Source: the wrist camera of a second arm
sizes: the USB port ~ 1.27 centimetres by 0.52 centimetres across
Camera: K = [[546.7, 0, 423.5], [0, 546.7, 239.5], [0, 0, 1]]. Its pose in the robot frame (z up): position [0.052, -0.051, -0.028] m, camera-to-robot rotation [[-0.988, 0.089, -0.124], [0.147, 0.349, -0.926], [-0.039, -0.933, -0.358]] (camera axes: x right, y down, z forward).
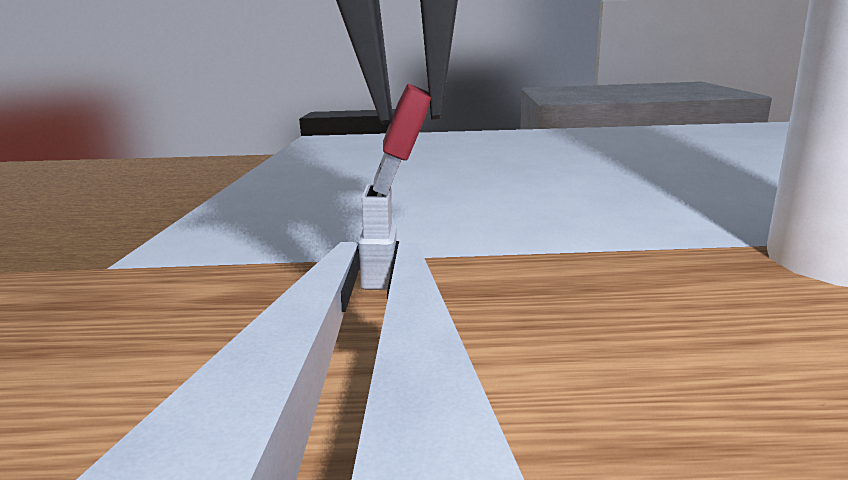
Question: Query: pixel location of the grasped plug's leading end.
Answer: (380, 187)
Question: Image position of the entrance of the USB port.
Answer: (376, 191)
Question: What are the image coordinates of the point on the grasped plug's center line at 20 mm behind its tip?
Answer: (404, 126)
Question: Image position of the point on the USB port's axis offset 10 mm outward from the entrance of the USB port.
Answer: (376, 159)
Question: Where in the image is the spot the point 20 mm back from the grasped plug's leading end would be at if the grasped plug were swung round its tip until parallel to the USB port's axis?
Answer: (378, 121)
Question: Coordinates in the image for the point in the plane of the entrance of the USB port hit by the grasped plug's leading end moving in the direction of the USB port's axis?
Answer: (380, 192)
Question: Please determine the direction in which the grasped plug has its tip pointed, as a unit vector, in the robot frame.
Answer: [0.42, -0.07, -0.91]
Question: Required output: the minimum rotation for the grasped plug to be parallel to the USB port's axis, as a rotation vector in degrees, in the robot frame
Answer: [3, 22, 0]
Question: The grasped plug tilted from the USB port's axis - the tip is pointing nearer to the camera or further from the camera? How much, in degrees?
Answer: 2° further
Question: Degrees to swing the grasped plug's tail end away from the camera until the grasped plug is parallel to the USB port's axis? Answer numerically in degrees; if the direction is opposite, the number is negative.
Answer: +2
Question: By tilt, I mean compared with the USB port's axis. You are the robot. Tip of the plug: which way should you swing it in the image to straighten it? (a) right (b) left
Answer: a
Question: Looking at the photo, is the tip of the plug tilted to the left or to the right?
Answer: To the left.
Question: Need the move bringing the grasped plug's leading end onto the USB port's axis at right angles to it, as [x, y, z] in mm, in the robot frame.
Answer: [0.9, -2.3, 0.1]
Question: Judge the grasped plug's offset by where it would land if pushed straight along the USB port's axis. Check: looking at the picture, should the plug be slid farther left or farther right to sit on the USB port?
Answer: Farther left
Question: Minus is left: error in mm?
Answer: 1 mm
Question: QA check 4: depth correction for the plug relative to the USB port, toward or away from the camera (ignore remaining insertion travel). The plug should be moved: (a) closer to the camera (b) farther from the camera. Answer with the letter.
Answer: b
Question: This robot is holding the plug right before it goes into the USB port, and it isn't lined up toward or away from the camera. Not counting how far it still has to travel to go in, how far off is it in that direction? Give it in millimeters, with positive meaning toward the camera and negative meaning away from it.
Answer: +2 mm
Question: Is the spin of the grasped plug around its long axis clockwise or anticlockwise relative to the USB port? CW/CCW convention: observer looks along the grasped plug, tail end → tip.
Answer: anticlockwise
